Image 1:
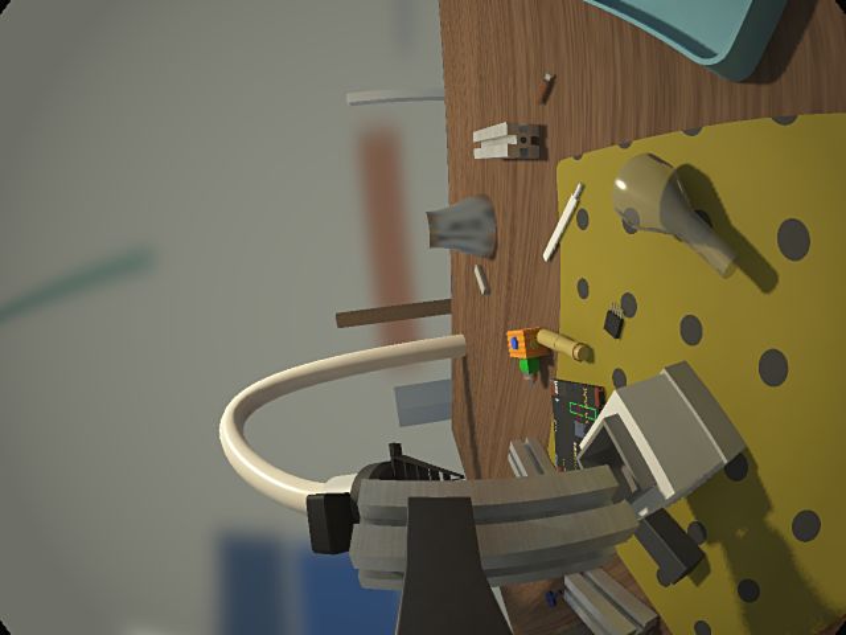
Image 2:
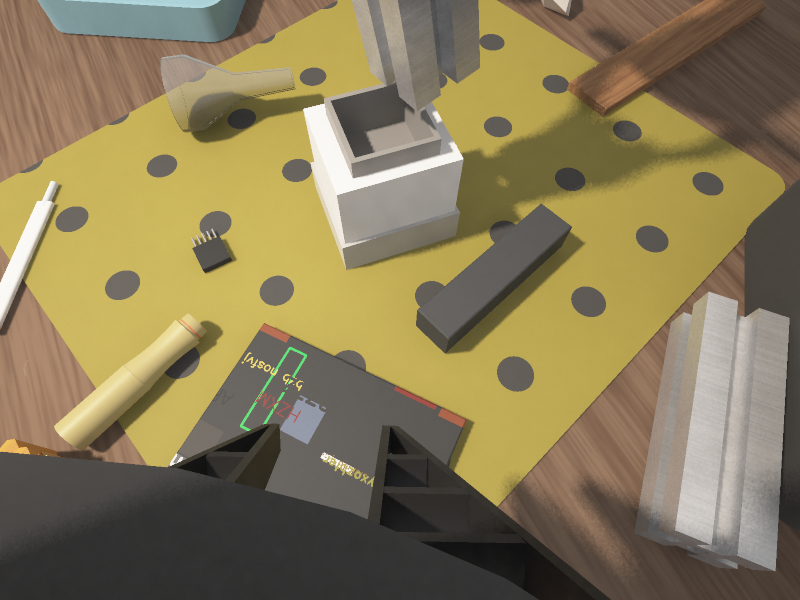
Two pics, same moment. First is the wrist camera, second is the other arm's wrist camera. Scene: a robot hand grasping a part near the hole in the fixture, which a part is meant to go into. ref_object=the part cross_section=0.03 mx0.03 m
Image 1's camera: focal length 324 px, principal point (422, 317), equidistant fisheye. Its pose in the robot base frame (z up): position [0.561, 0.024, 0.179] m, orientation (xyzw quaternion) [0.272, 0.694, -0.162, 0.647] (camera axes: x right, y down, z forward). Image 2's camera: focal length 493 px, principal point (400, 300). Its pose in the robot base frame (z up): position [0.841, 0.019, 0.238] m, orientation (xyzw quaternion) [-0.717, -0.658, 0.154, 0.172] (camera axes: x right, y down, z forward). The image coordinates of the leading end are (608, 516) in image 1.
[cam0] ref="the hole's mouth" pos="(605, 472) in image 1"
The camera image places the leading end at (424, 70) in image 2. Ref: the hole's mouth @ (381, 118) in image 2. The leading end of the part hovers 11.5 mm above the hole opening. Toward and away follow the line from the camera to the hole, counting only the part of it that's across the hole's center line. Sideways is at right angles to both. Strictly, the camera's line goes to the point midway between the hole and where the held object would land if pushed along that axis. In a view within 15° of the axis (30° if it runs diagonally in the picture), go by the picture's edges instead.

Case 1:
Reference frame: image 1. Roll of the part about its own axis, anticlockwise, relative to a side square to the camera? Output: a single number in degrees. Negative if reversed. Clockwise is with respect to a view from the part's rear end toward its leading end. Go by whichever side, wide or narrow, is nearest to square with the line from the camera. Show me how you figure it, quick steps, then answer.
Across its leading end, its midline runs from (595, 488) to (621, 547)
Square to the camera, that would run from (602, 481) to (612, 552)
So it's rolled about 29° anticlockwise
Answer: 29

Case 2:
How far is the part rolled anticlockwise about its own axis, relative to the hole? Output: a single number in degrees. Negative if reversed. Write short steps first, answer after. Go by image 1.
Across its leading end, its midline runs from (595, 488) to (621, 547)
Matched to the hole, that would run from (599, 483) to (616, 551)
So it's rolled about 17° anticlockwise
Answer: 17

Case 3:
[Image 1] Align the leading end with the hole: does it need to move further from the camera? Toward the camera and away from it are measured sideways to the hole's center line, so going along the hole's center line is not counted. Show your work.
Image 1: leading end at (608, 516), hole at (605, 472)
Image 2: leading end at (424, 70), hole at (381, 118)
Let g be the gap along the axis, d the offset away from image 1's camera, and s the offset downward in image 1
s ≈ 18.4 mm
In image 1 it looks 3.7 mm out along the axis: 0.85 g + 0.53 d - 0.04 s = 3.7
In image 2 it looks 16.7 mm out along the axis: 0.73 g - 0.68 d + 0.09 s = 16.7
Solving: g = 11.4 mm, d = -9.9 mm
Answer: yes

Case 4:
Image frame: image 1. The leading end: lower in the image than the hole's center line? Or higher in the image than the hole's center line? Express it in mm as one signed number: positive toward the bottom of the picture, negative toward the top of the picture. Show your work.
Leading end at (608, 516), hole at (605, 472)
Gap along the axis ≈ 11.5 mm
Pushed straight in, it lands at (630, 506)
Its miss has a component of 41.1 px toward the bottom of the picture
Scale that way ≈ 2.23 px/mm
Offset = 41.1 / 2.23 = 18.4 mm
Answer: 18.4
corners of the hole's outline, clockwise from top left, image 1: (603, 424), (637, 488), (603, 514), (578, 459)
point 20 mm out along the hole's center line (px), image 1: (566, 487)
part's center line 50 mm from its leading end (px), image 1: (482, 536)
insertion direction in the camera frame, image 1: [0.99, -0.13, 0.11]
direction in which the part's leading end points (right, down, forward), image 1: [1.00, 0.01, 0.01]
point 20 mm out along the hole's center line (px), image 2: (379, 74)
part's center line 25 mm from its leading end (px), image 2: (415, 7)
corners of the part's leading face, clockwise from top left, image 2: (370, 72), (430, 32), (480, 67), (417, 111)
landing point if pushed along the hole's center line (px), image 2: (422, 94)
